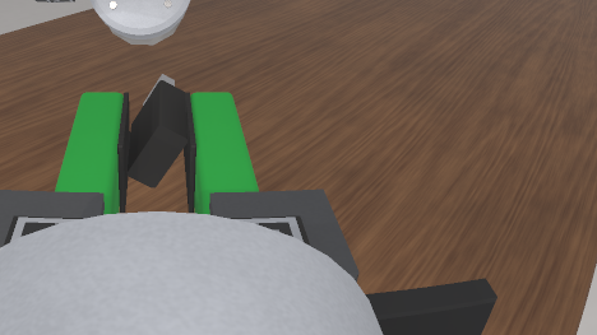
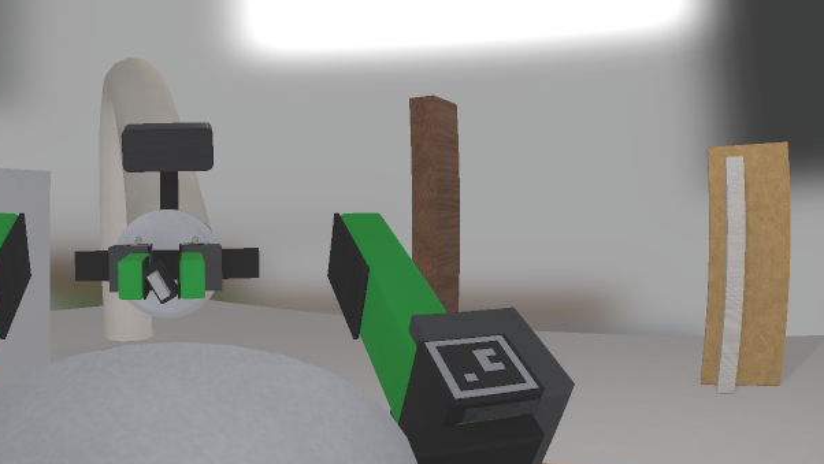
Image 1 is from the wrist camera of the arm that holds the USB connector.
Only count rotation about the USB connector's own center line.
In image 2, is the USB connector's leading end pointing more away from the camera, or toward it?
toward
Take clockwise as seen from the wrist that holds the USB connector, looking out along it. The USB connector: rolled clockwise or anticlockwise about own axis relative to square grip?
clockwise
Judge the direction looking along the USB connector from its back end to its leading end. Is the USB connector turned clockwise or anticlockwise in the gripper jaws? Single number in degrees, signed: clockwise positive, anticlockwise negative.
+30
